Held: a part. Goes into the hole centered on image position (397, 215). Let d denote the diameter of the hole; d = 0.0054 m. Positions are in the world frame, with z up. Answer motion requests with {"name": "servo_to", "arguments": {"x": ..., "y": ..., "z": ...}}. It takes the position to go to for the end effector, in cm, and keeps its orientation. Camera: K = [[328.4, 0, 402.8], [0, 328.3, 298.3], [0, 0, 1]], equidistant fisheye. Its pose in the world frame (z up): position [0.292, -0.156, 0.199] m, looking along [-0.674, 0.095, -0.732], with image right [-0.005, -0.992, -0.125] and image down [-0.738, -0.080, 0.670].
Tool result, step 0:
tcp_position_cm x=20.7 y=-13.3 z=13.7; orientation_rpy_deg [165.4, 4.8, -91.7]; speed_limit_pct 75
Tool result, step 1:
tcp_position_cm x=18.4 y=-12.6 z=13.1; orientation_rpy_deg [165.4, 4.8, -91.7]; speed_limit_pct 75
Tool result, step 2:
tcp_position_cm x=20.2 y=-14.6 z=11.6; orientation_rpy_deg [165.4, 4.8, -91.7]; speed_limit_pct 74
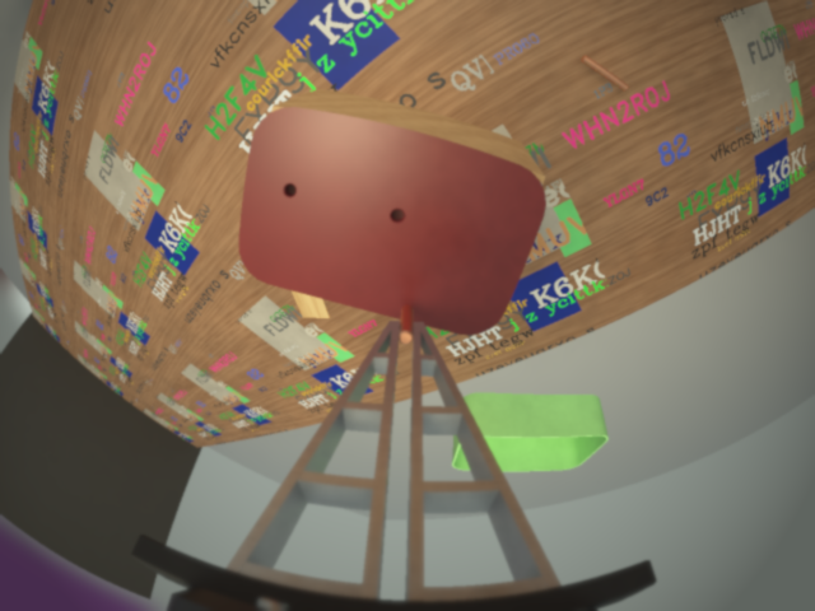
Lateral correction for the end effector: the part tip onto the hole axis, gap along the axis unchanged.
{"name": "servo_to", "arguments": {"x": 24.1, "y": -14.1, "z": 10.4}}
